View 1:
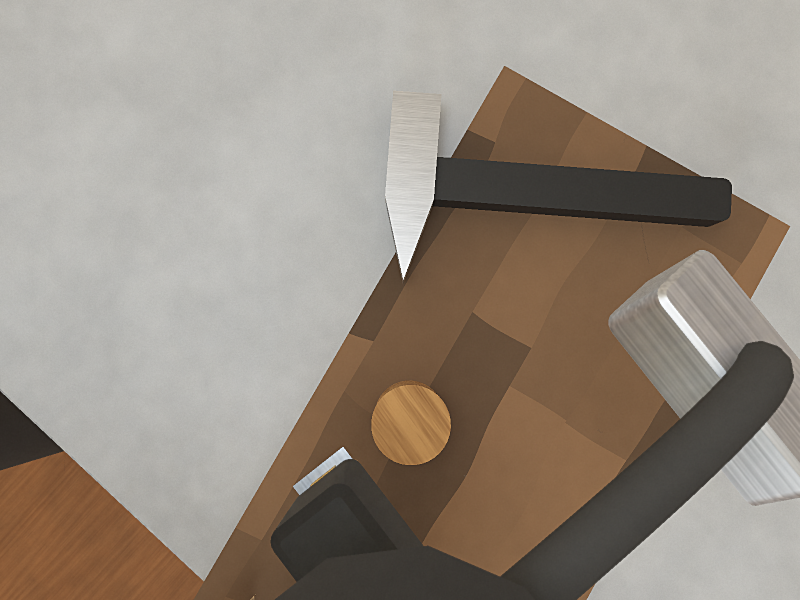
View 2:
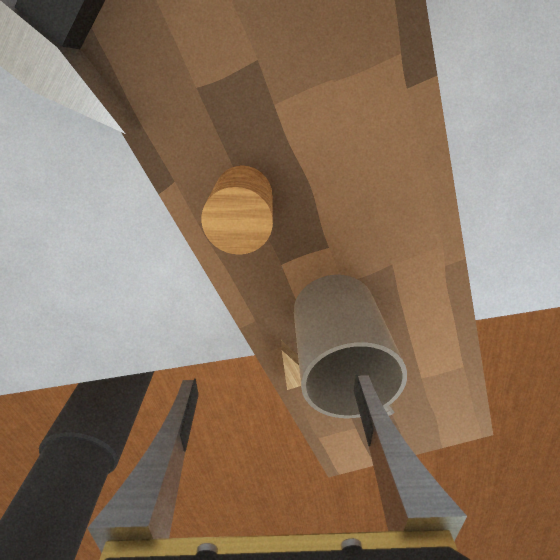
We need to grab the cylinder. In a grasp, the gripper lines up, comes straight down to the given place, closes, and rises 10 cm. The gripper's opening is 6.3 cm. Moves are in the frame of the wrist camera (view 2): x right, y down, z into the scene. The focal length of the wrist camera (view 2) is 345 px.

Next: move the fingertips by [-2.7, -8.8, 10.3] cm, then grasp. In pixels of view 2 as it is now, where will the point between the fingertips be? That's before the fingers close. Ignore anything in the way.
[239, 214]

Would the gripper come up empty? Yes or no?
No

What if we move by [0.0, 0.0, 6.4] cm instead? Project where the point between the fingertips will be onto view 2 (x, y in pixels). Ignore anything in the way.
[277, 351]

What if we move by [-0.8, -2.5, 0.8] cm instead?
[257, 319]
